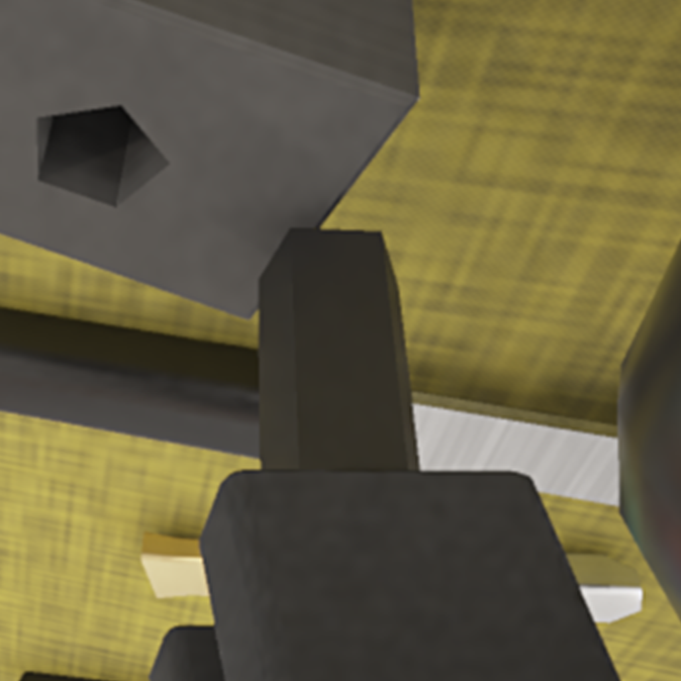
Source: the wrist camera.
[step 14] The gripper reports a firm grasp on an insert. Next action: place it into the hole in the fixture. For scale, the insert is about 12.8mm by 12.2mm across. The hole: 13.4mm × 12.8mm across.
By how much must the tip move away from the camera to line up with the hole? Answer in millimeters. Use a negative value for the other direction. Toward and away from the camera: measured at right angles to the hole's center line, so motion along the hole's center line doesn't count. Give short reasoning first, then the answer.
Tip at (329, 262), hole at (95, 155)
Gap along the axis ≈ 2.0 mm
Pushed straight in, it lands at (329, 246)
Its miss has a component of 68.6 px away from the camera
Scale that way ≈ 7.39 px/mm
Offset = 68.6 / 7.39 = 9.3 mm
=> -9.3
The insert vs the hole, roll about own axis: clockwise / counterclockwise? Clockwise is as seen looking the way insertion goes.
clockwise
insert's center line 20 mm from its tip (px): (340, 437)
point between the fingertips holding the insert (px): (316, 586)
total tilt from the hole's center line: 3°
